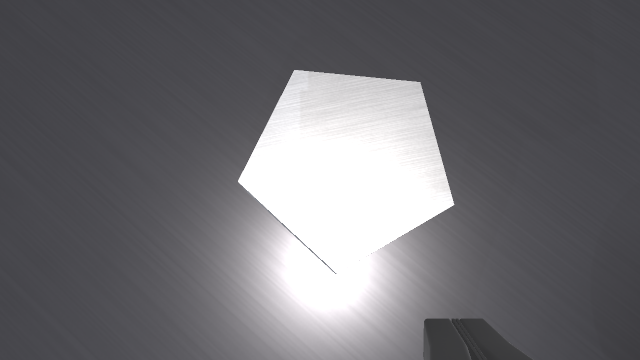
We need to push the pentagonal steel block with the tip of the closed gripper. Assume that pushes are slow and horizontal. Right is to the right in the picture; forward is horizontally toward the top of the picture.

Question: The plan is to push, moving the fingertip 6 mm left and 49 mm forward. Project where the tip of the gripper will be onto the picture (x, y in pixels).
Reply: (426, 186)

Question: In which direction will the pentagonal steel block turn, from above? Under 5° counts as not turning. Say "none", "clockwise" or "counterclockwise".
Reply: counterclockwise

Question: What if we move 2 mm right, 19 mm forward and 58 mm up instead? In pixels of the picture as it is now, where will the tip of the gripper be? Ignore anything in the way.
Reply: (538, 276)

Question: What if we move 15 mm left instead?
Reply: (405, 339)
